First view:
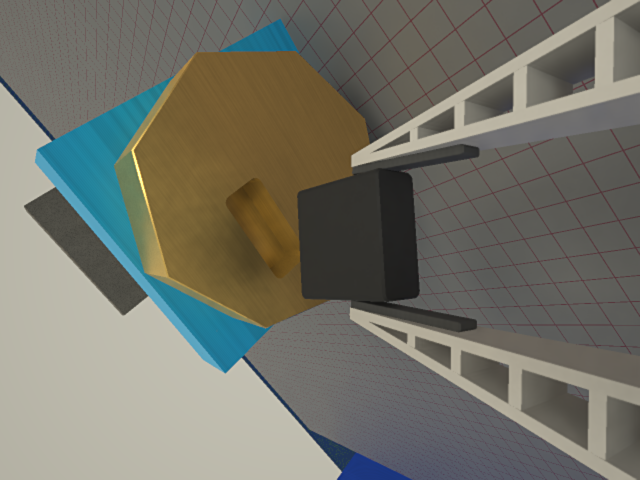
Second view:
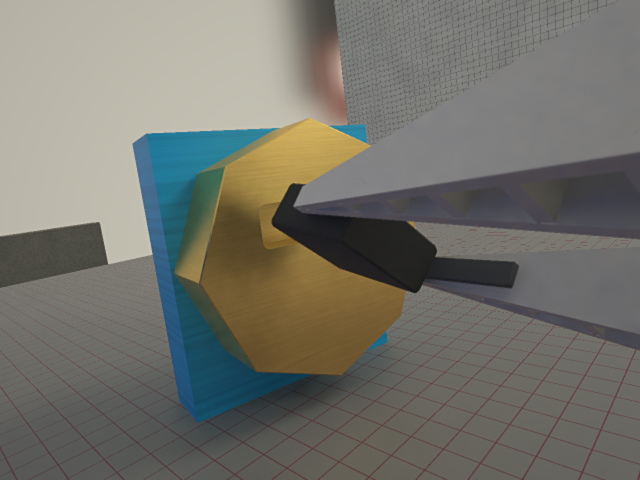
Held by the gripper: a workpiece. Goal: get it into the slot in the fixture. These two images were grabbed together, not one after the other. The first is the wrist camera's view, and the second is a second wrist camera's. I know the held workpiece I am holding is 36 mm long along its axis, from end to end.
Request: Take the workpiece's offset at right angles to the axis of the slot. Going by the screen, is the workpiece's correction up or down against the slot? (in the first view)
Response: The correction is up on the screen.
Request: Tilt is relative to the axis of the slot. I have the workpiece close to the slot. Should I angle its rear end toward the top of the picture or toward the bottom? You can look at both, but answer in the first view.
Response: Bottom
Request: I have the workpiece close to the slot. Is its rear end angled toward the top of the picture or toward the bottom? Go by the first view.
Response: Top
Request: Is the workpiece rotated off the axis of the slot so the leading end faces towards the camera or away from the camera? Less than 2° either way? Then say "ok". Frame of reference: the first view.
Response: Towards
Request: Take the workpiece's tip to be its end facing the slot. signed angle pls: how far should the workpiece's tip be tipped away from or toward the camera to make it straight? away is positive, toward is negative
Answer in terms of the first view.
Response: +5°
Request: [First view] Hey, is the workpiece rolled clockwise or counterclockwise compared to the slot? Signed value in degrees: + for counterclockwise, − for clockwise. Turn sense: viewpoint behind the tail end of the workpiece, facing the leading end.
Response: -38
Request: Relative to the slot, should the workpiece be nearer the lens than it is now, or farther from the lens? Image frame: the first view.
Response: Nearer
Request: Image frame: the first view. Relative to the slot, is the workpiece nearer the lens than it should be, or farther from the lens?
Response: Farther
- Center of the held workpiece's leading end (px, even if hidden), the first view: [316, 244]
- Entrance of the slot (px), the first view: [268, 229]
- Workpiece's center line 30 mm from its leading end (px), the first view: [384, 236]
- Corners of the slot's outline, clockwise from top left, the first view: [222, 201], [257, 174], [308, 253], [279, 281]
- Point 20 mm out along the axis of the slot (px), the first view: [297, 227]
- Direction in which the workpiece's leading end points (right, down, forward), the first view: [-0.63, 0.08, 0.77]
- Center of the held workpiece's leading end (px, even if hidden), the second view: [318, 228]
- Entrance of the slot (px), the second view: [302, 220]
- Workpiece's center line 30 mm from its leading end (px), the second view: [380, 242]
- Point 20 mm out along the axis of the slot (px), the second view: [333, 220]
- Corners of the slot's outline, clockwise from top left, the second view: [257, 205], [337, 193], [342, 233], [264, 250]
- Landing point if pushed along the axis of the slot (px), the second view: [284, 227]
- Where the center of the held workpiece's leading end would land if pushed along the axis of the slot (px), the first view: [282, 244]
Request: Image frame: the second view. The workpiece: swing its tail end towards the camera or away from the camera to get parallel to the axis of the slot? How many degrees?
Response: Towards, 2°
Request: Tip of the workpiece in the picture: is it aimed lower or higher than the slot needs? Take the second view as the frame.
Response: higher
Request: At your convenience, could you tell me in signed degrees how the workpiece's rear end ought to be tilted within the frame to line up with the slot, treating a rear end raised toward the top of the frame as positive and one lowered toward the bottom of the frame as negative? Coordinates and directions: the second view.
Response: +6°
